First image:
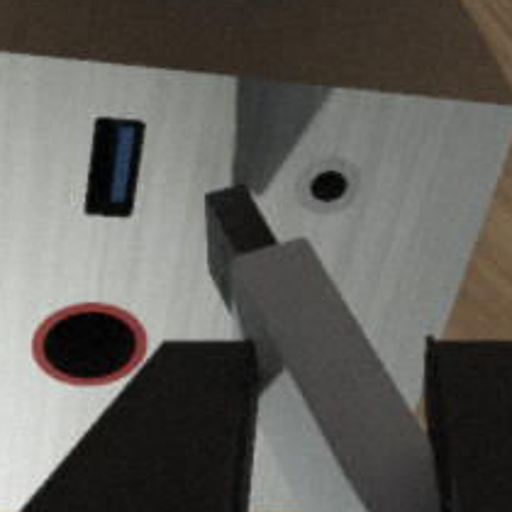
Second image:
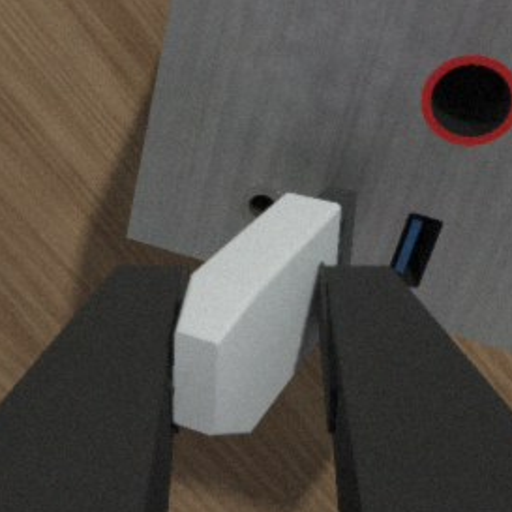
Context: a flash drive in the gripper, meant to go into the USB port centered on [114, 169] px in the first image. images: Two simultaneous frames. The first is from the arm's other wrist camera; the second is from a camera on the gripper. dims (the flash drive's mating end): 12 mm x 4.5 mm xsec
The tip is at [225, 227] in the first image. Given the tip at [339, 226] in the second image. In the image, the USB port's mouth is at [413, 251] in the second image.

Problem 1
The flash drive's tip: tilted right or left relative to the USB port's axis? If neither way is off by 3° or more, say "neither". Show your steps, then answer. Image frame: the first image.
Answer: Tip at [225, 227]
30 mm back along its center line: [342, 444]
If it were straight, that would be at [258, 438]
The difference has a component of 85.8 px right
At about 11.24 px/mm, that's 85.8 / 11.24 = 7.6 mm
Its back end leans asin(7.6 / 30) = 15° that way, so its tip points left
So: left
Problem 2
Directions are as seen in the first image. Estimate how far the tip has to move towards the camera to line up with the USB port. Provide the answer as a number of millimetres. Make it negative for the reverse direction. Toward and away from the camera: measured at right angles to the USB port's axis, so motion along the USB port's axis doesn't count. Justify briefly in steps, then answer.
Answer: The first image: tip at [225, 227], USB port at [114, 169]
The second image: tip at [339, 226], USB port at [413, 251]
Let g be the gap along the axis, d the offset away from the first image's camera, and s the offset to the right in the first image
s ≈ 11.1 mm
In the first image it looks 6.7 mm out along the axis: 0.57 g + 0.82 d - 0.06 s = 6.7
In the second image it looks -3.0 mm out along the axis: 0.54 g - 0.84 d - 0.05 s = -3.0
Solving: g = 4.5 mm, d = 5.8 mm
So: 5.8
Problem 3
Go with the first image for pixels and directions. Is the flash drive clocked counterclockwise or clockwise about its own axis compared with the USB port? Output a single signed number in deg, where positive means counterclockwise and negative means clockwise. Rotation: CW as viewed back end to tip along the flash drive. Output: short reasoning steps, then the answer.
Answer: Across its tip, its midline runs from [205, 233] to [244, 222]
Matched to the USB port, that would run from [205, 229] to [244, 225]
So it's rolled about 12° counterclockwise
So: 12
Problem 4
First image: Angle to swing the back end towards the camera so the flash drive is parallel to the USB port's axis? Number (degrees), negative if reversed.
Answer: 7
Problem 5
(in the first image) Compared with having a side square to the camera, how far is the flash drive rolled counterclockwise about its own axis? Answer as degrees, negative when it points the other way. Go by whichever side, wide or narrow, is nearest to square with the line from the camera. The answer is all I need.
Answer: -18
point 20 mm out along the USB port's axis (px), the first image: [118, 291]
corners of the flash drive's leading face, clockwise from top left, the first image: [203, 192], [244, 181], [245, 260], [207, 271]
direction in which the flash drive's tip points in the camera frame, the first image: [-0.42, -0.63, 0.66]
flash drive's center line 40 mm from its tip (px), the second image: [212, 364]
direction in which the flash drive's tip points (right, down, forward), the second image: [0.42, -0.29, 0.86]
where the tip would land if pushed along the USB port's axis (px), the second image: [342, 210]
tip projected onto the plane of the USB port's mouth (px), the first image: [221, 202]
